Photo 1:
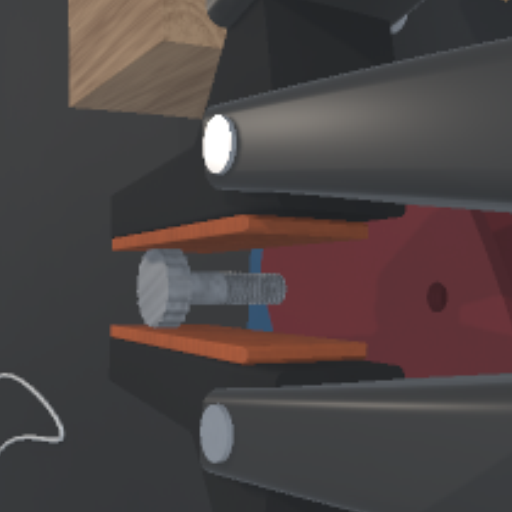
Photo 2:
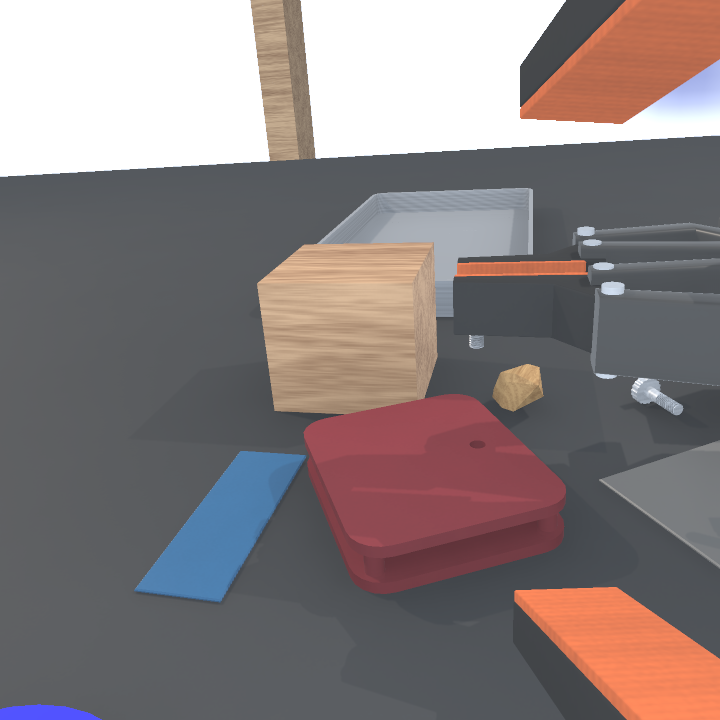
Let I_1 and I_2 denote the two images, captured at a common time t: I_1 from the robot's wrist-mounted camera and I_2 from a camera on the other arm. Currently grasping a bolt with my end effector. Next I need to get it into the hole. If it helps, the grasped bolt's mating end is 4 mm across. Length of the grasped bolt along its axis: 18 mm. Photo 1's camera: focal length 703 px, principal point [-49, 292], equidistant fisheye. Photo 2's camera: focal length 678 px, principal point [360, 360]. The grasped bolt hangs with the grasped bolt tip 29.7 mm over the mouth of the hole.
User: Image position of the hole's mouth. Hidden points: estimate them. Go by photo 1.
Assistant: [437, 297]
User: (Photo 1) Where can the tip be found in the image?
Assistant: [278, 289]
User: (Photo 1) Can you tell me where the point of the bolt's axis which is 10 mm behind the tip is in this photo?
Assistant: [210, 288]
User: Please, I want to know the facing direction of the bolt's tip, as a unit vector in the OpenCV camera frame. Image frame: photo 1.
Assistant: [0.99, 0.01, 0.12]
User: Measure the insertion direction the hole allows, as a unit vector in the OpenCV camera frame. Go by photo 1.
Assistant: [0.99, 0.01, 0.12]
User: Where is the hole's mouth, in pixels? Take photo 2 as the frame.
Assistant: [477, 444]
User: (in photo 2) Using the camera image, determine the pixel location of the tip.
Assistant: [476, 346]
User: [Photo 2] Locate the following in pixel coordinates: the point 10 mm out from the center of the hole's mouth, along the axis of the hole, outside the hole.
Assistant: [477, 413]
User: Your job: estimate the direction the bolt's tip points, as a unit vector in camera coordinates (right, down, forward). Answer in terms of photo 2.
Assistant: [0.07, 0.92, 0.39]
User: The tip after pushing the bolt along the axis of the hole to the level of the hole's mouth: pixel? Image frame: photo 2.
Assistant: [477, 442]
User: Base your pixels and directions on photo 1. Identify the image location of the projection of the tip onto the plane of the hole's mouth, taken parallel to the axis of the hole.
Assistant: [436, 291]
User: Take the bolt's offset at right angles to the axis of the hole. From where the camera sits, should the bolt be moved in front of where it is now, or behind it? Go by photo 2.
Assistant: in front
